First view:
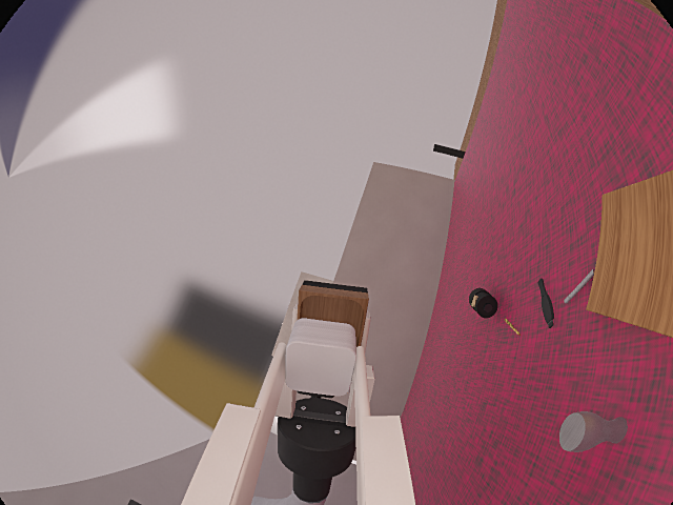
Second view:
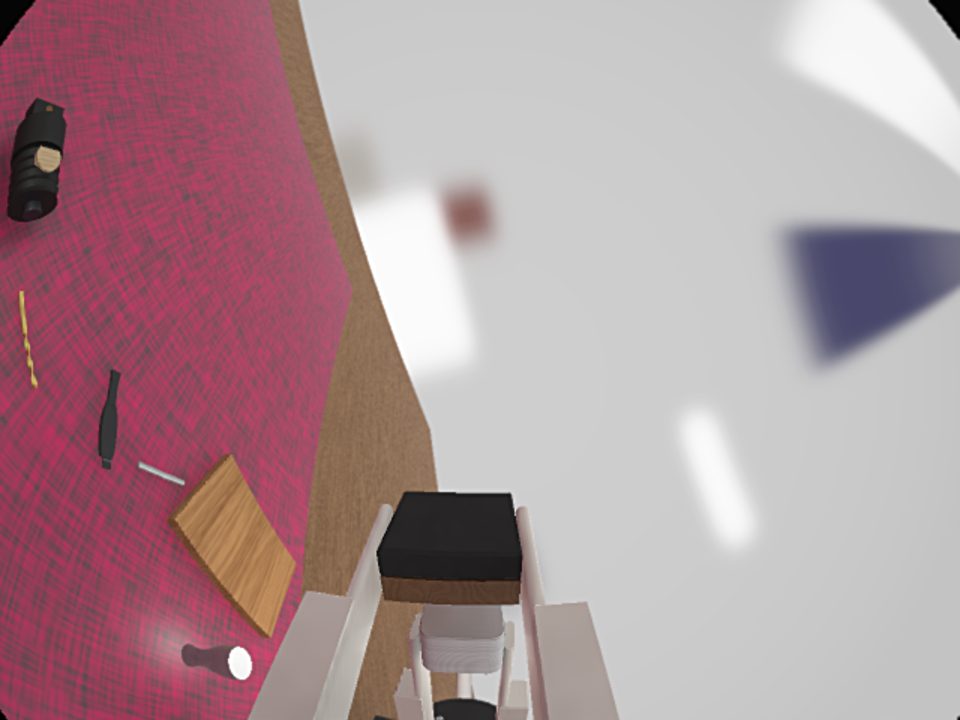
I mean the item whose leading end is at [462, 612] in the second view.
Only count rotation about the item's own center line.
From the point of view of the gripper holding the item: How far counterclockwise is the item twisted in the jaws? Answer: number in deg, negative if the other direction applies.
-6
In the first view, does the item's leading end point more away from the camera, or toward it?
Away
